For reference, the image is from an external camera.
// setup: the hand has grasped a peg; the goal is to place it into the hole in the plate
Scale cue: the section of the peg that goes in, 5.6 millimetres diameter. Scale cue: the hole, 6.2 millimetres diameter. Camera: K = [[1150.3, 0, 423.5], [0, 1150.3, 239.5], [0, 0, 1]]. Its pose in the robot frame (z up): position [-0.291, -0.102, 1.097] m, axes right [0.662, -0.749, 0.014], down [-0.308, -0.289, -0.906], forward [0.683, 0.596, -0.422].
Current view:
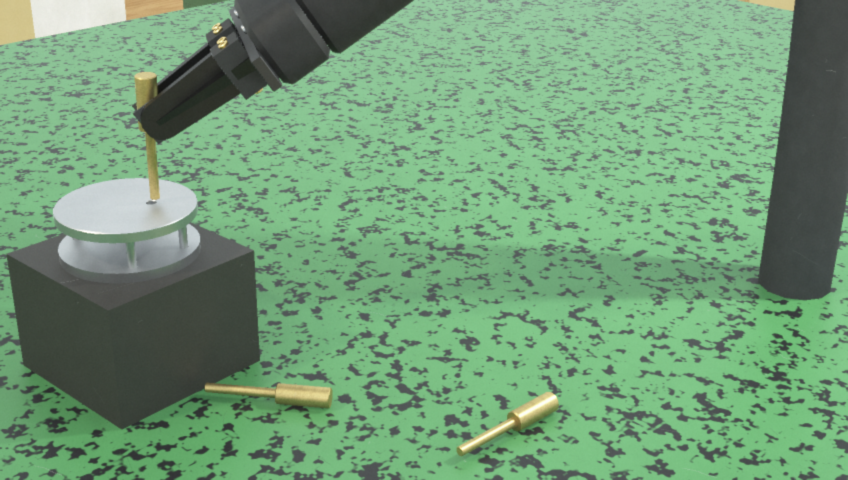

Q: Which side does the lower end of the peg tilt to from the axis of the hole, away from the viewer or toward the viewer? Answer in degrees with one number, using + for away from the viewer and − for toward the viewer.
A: 2
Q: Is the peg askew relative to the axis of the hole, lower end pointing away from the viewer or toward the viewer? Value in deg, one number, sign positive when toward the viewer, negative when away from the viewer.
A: -2
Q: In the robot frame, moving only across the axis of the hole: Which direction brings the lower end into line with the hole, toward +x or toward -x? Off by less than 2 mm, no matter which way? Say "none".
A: none
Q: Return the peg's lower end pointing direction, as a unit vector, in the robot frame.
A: [0.01, 0.04, -1.00]
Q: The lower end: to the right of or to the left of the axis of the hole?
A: right
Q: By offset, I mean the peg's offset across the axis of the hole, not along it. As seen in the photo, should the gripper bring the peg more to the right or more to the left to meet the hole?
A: It should bring it more to the left.
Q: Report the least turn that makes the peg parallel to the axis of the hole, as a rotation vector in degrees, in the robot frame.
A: [-2, 1, 0]
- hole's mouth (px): (151, 202)
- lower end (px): (155, 198)
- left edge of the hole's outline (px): (145, 202)
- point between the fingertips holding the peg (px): (145, 124)
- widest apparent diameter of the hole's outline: 11 px
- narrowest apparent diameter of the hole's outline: 4 px
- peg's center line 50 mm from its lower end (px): (148, 117)
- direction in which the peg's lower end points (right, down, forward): [-0.03, 0.89, 0.45]
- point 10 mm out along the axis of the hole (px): (149, 186)
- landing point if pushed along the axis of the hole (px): (155, 202)
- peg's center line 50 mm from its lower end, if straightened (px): (147, 116)
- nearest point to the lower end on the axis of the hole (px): (150, 197)
